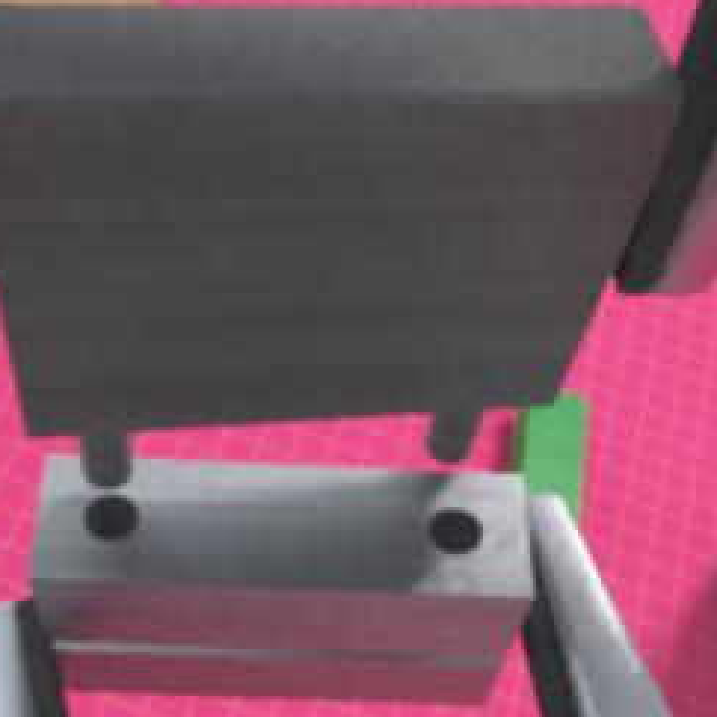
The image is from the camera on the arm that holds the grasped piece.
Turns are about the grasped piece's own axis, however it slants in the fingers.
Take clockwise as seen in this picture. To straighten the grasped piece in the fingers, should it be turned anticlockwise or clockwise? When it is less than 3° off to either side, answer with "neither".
Clockwise
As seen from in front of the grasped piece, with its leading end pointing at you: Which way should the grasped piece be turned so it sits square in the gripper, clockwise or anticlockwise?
Anticlockwise
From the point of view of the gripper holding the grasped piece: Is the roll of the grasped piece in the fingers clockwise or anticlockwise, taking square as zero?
Anticlockwise
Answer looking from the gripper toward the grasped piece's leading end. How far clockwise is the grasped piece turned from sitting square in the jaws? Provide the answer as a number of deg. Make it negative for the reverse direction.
-10
